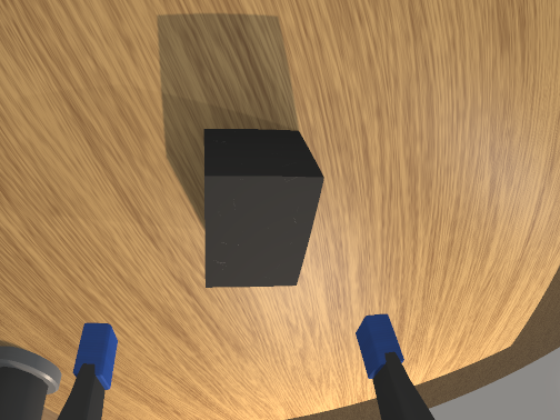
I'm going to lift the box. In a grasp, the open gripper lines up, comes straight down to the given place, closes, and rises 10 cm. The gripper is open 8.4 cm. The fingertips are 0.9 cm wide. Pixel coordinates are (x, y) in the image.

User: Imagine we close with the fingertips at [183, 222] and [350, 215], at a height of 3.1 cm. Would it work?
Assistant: Yes.
